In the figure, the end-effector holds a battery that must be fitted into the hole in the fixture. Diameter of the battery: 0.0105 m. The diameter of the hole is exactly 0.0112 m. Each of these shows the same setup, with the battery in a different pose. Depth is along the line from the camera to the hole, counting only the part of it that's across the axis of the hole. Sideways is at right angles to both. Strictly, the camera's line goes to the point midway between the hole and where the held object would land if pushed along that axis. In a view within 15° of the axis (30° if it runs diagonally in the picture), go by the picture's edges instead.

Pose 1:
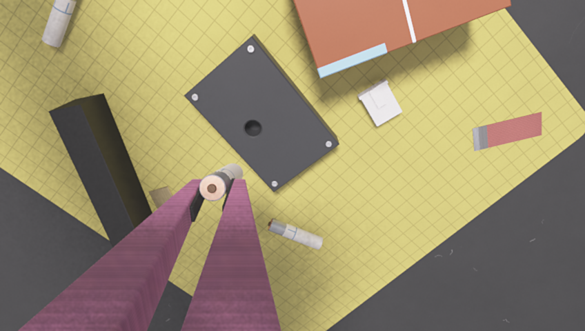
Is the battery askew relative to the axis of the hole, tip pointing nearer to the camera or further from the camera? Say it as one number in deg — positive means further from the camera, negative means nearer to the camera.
+15.8

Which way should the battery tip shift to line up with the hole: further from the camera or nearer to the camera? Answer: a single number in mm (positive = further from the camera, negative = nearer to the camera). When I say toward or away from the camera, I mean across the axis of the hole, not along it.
-1.9
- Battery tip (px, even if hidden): (233, 173)

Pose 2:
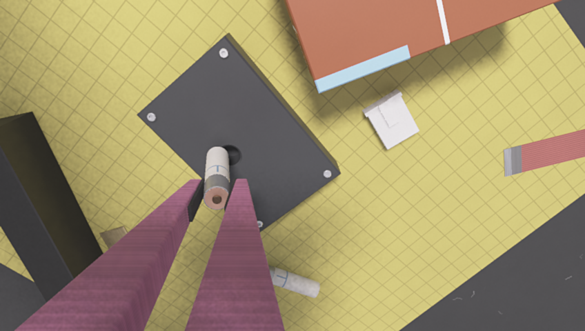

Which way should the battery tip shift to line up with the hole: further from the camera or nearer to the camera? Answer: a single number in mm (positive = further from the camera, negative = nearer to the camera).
+1.2
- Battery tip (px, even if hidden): (217, 156)

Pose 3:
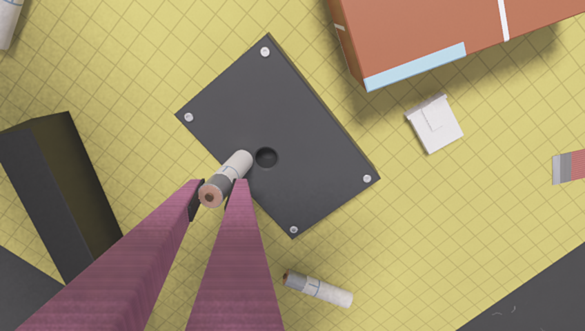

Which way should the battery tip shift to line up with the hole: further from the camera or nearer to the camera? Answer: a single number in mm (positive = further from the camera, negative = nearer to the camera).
-3.0
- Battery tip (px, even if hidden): (242, 159)

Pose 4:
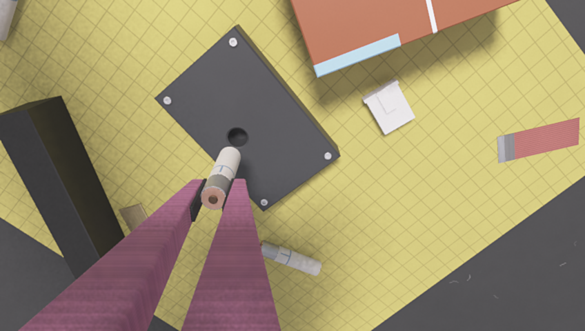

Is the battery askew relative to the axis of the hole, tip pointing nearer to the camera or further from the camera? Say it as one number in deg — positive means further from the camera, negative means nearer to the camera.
0.0

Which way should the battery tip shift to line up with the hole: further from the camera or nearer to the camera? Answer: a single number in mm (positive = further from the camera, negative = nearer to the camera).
0.0
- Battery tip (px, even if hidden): (230, 156)

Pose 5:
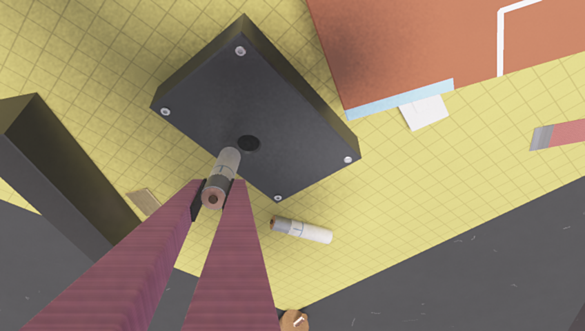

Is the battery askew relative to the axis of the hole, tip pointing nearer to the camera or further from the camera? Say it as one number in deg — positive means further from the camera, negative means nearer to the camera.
+21.3

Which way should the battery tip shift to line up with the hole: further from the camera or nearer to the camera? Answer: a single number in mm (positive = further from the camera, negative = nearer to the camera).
-4.3
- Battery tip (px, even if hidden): (230, 156)

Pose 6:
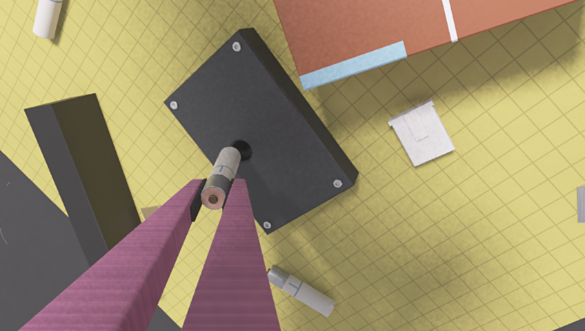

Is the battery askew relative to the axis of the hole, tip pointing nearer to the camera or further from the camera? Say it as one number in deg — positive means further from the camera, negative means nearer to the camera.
+12.9

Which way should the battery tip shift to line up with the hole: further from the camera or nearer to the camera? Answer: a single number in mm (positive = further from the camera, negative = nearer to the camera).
-1.6
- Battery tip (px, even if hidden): (230, 156)

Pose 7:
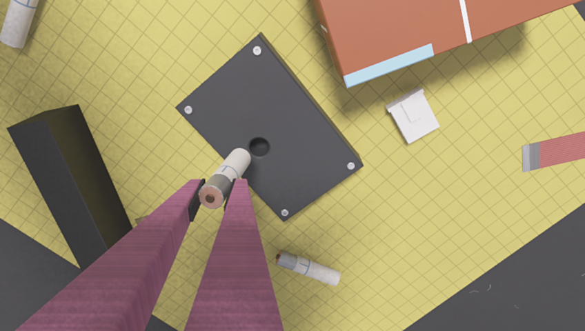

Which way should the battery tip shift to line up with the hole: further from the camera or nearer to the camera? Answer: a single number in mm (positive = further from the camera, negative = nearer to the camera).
+0.5
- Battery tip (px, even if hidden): (240, 157)

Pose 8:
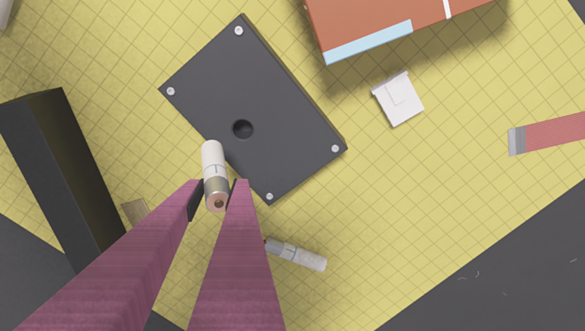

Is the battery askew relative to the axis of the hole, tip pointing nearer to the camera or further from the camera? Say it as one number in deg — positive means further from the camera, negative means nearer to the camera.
-1.5

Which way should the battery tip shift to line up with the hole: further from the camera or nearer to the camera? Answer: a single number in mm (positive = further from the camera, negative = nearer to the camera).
-6.7
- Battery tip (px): (211, 149)
